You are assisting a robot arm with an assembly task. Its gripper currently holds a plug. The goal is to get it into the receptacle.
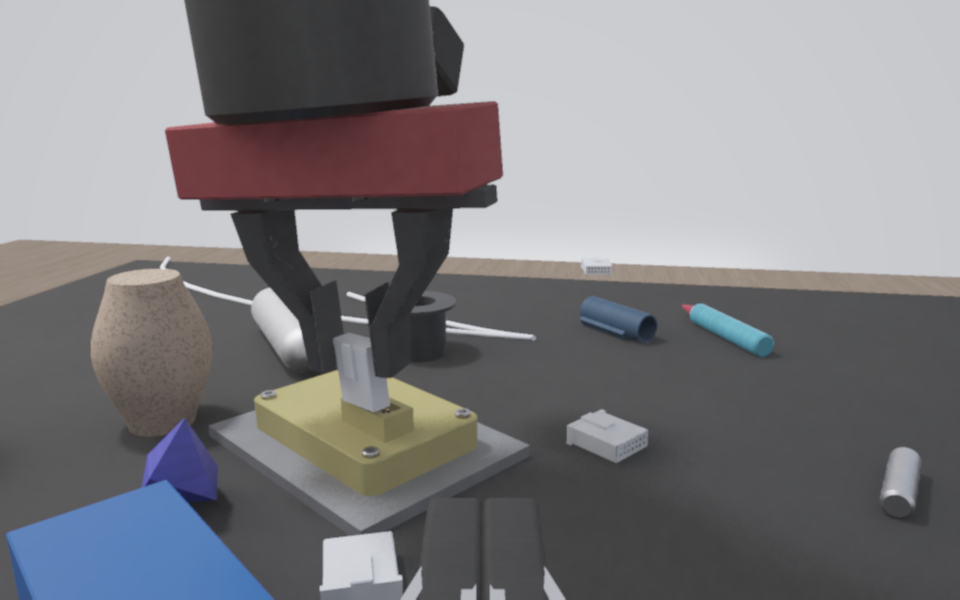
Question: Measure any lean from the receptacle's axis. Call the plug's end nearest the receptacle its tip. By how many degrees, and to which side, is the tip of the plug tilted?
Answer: 5° to the right

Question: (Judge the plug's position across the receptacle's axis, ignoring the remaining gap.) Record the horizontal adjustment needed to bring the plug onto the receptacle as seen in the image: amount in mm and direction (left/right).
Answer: 3.7 mm right

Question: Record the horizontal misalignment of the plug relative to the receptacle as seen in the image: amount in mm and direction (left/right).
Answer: 3.7 mm left

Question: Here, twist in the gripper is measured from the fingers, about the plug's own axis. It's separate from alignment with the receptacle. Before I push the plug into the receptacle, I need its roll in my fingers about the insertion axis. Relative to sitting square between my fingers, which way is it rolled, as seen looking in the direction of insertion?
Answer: Clockwise

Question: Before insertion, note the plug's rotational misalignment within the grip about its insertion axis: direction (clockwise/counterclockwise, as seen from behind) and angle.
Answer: Clockwise, 23°

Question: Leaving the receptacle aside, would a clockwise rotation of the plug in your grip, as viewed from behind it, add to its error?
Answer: Yes

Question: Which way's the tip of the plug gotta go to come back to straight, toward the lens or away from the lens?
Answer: Away

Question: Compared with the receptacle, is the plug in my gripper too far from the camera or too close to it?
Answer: It's too close to the camera.

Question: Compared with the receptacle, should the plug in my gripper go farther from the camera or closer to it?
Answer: It should go farther from the camera.

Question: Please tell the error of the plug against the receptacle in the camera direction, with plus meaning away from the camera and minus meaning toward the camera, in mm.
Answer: -2.9 mm
